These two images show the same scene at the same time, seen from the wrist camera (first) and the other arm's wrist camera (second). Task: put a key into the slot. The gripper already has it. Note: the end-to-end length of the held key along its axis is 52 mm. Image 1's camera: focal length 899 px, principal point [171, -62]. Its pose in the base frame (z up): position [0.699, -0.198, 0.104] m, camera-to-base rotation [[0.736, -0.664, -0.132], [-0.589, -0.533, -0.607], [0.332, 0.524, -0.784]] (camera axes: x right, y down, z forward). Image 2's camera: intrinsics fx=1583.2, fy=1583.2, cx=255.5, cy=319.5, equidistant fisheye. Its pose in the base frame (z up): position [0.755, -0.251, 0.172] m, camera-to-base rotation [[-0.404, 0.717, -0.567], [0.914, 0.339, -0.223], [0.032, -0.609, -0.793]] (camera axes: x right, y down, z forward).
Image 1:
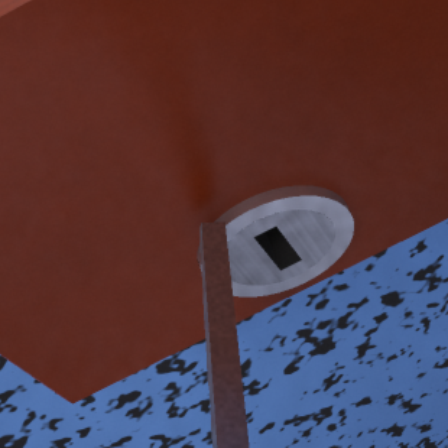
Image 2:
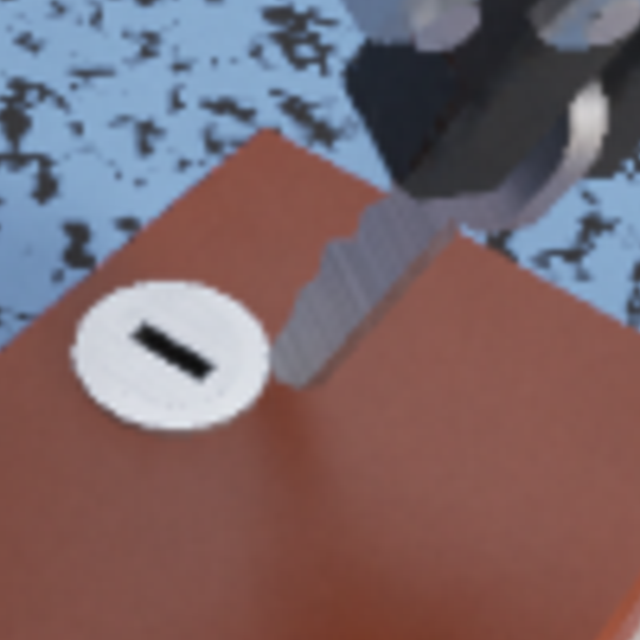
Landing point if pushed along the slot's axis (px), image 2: [280, 370]
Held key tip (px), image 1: [211, 236]
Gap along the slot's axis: 0.8 mm
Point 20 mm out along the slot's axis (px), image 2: [185, 209]
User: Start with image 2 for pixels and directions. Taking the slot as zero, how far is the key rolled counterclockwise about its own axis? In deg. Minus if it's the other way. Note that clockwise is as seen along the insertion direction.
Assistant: -27
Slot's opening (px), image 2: [172, 351]
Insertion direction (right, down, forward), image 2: [-0.10, 0.68, 0.73]
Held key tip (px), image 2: [281, 365]
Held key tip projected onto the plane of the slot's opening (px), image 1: [209, 230]
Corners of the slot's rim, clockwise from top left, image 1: [253, 237], [276, 225], [302, 259], [280, 270]
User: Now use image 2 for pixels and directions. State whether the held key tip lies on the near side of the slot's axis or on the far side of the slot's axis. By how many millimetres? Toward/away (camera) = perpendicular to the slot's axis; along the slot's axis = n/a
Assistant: Near side, 0.6 mm
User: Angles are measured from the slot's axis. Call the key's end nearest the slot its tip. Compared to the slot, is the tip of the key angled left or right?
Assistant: Left.
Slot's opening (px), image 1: [278, 248]
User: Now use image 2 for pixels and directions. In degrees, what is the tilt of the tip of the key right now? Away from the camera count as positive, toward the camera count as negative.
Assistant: +6°
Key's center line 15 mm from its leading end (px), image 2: [347, 285]
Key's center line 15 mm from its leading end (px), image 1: [219, 336]
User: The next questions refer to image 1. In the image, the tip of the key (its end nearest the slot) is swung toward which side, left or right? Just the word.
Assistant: right
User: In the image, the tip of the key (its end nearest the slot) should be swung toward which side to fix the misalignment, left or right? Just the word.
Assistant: left
